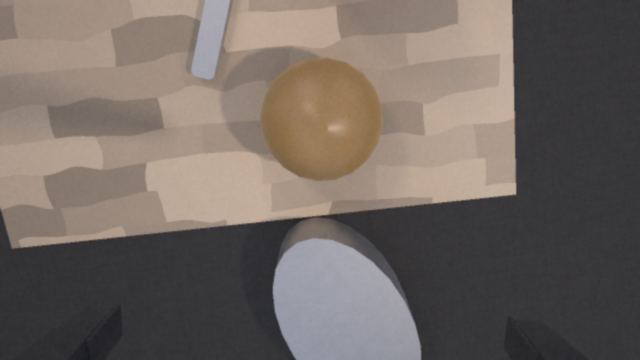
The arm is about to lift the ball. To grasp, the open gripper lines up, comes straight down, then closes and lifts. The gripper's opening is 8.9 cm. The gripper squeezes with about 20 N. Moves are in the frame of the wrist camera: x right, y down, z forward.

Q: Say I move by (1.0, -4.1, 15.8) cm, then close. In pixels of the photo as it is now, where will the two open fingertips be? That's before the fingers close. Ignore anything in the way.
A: (254, 164) and (414, 169)

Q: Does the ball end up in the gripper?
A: No
